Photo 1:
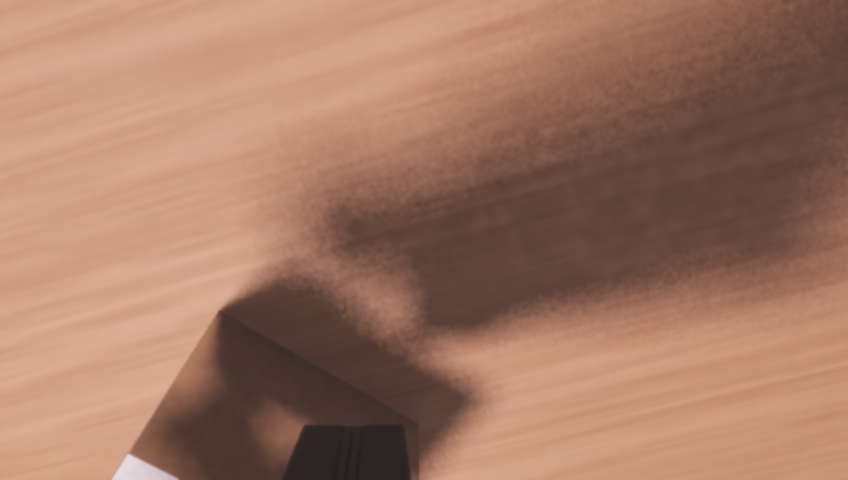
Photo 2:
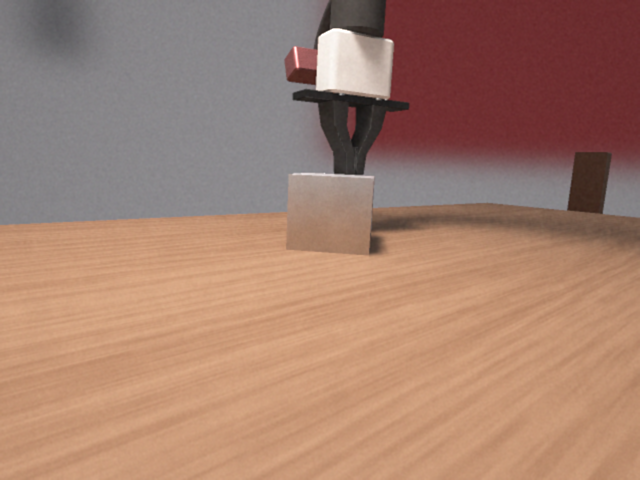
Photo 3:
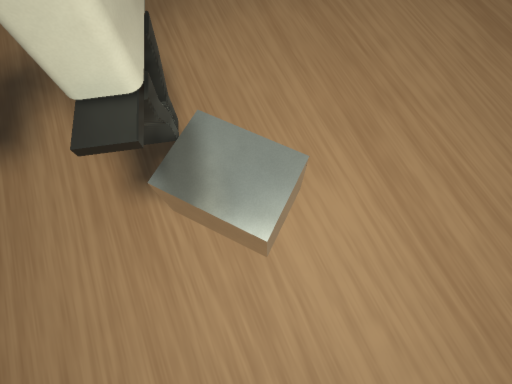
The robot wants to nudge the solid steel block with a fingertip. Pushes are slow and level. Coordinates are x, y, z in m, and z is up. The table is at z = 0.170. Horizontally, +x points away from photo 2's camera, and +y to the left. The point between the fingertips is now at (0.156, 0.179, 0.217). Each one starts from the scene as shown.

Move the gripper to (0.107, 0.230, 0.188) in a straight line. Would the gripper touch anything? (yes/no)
yes

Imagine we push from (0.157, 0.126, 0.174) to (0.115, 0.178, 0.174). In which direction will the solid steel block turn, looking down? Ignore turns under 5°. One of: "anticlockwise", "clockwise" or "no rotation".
anticlockwise

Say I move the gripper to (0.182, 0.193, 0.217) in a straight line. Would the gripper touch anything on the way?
No.

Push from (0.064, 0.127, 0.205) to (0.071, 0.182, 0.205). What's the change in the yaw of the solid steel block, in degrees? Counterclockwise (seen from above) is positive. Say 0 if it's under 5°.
-27

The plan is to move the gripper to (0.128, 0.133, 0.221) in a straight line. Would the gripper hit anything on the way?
Yes

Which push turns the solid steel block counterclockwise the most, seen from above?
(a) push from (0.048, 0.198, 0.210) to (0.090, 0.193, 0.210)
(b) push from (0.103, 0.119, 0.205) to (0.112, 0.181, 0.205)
(b)
